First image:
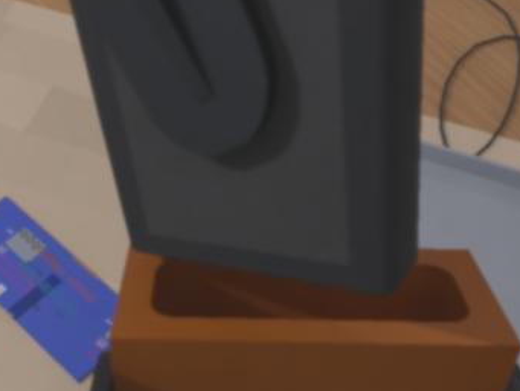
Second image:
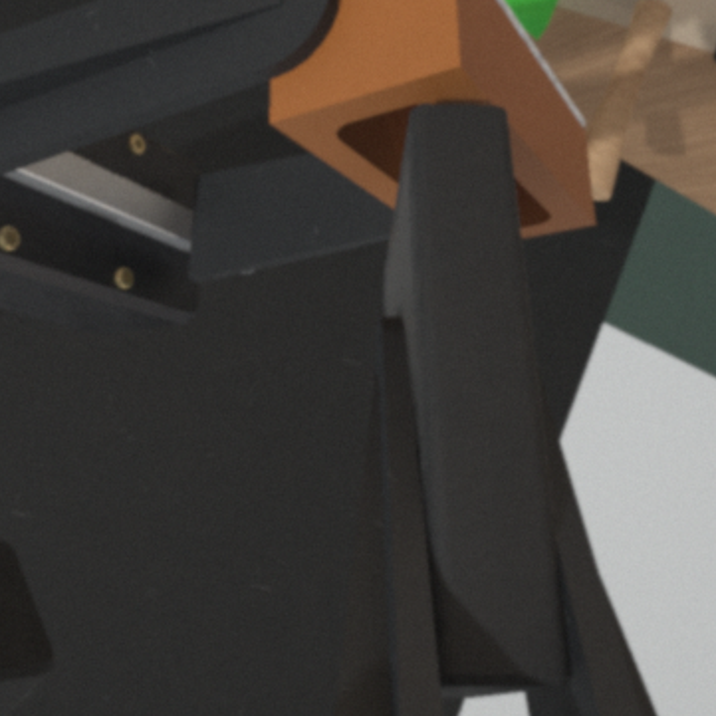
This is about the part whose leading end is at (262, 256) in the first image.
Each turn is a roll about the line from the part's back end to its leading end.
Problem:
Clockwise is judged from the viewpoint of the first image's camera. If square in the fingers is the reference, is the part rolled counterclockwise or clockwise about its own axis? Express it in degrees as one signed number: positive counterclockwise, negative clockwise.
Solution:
-1

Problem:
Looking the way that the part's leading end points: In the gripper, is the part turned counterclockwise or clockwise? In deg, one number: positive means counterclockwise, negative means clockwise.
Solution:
-1
